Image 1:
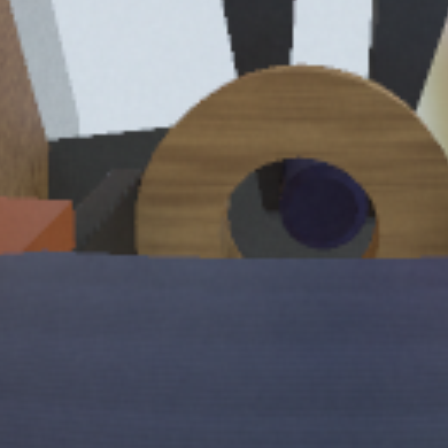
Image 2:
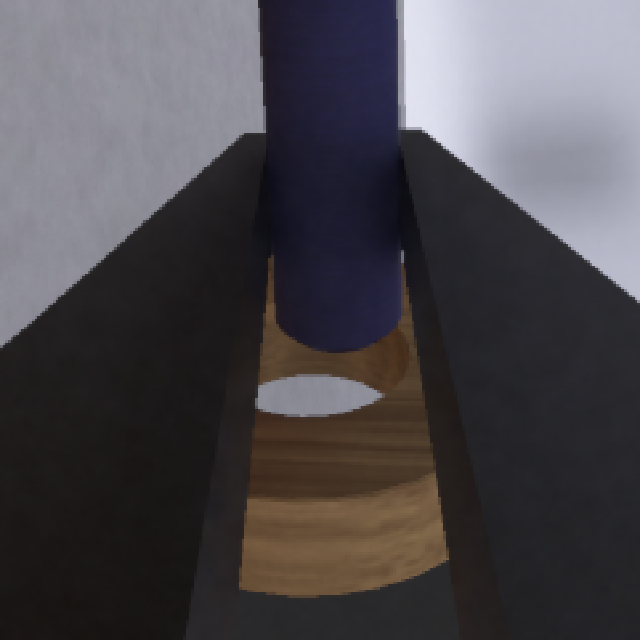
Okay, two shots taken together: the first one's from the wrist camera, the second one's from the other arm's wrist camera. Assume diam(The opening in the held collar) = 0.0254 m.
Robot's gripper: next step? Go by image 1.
Move the held collar 3.8 mm right. Then slide it straight on.
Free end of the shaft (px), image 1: [323, 210]
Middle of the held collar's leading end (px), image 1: [301, 216]
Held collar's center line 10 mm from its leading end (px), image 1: [299, 231]
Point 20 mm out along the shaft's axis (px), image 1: [325, 241]
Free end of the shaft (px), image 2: [338, 324]
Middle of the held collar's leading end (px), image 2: [309, 352]
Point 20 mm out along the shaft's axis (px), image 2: [343, 458]
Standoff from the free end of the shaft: 4.1 mm
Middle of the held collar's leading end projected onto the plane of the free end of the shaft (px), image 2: [308, 323]
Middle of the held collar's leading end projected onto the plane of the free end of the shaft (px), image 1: [301, 210]
